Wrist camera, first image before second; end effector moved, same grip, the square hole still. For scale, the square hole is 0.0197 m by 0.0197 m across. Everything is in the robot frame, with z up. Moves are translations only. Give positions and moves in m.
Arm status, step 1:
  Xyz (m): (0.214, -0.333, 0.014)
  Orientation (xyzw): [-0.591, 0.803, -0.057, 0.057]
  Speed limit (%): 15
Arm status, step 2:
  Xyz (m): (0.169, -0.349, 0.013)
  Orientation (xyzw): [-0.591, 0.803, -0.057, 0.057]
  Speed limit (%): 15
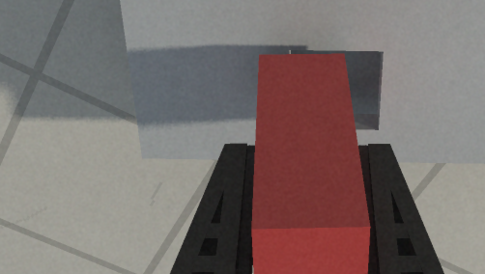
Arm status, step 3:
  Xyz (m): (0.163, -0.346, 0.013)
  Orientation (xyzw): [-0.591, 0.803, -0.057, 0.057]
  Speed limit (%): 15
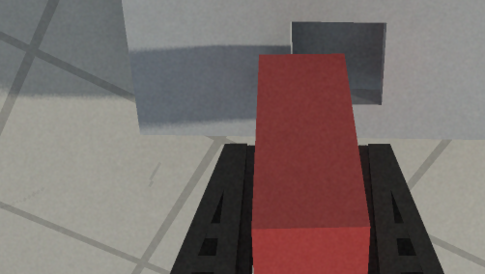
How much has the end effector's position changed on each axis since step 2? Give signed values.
(-0.006, 0.003, 0.000)
